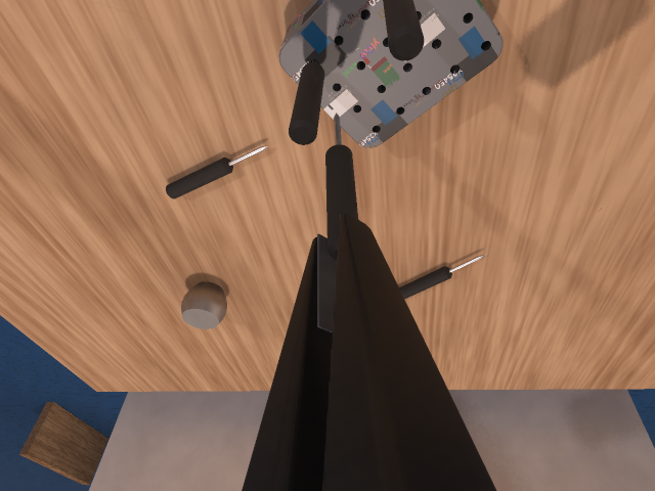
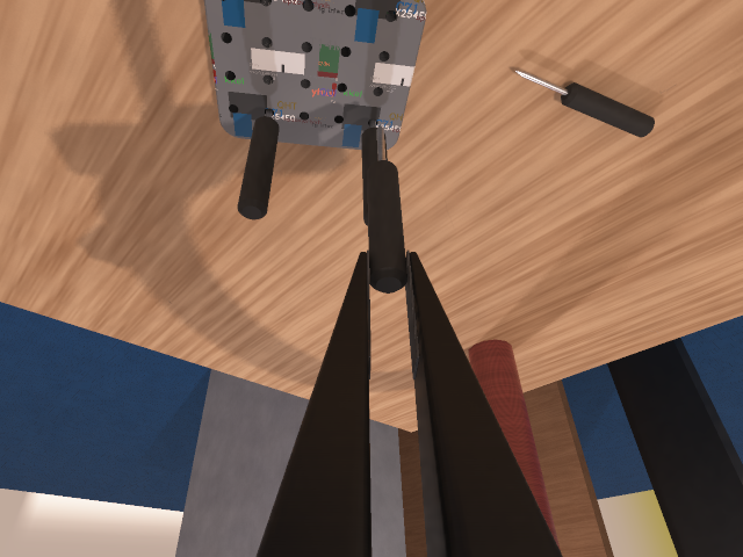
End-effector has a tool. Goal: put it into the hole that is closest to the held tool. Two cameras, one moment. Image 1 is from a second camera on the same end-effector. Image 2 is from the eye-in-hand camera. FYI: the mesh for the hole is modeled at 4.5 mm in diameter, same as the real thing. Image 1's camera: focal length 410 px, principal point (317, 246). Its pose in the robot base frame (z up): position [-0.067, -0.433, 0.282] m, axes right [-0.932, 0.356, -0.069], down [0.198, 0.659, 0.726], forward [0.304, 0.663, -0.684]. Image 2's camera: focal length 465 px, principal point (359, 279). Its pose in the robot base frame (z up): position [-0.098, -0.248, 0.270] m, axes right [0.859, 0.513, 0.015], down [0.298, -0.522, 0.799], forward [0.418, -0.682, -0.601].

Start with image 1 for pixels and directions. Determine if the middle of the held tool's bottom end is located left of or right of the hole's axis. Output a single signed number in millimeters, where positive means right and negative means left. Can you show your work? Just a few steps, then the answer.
Tip at (336, 113), hole at (336, 87)
Gap along the axis ≈ 26.3 mm
Pushed straight in, it lands at (338, 87)
Its miss has a component of 1.5 px right
Scale that way ≈ 1.92 px/mm
Offset = 1.5 / 1.92 = 0.8 mm
Answer: 0.8
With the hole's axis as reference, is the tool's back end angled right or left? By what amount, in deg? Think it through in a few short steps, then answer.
Tip at (336, 113)
50 mm back along its center line: (340, 180)
If it were straight, that would be at (331, 176)
The difference has a component of 8.9 px right
At about 2.53 px/mm, that's 8.9 / 2.53 = 3.5 mm
Its back end leans asin(3.5 / 50) = 4° that way, so its tip points left
Answer: Right, 4 degrees
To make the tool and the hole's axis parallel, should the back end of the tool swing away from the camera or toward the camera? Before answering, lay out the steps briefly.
Tip at (336, 113)
50 mm back along its center line: (340, 180)
If it were straight, that would be at (331, 176)
The difference has a component of 3.3 px away from the camera
At about 2.04 px/mm, that's 3.3 / 2.04 = 1.6 mm
Its back end leans asin(1.6 / 50) = 2° that way, so its tip points toward the camera
Answer: Toward
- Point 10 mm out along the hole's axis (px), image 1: (336, 96)
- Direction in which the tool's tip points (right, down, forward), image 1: [0.00, -0.75, 0.66]
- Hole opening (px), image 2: (378, 91)
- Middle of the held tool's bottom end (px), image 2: (379, 124)
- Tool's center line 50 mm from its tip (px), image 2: (384, 201)
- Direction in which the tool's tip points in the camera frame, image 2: [0.00, -0.75, 0.66]
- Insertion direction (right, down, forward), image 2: [-0.02, -0.80, 0.60]
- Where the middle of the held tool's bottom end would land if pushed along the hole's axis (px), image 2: (377, 90)
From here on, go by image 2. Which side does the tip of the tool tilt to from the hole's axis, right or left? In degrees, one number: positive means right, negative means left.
0
